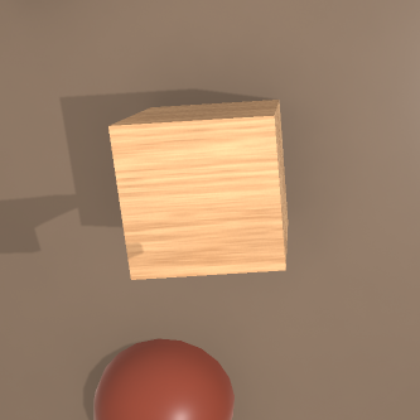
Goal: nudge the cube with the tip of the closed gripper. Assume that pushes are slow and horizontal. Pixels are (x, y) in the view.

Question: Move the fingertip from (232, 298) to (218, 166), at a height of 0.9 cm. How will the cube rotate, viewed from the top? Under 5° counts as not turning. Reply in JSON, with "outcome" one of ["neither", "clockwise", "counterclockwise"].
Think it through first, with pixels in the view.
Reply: In the view, it goes mostly up.
The center of mass is at (212, 181). Projected to the push's height, it's at (218, 170).
The push's line passes through the center of mass.
Pushing up, through the center of mass, slides it with almost no turn.
Answer: {"outcome": "neither"}
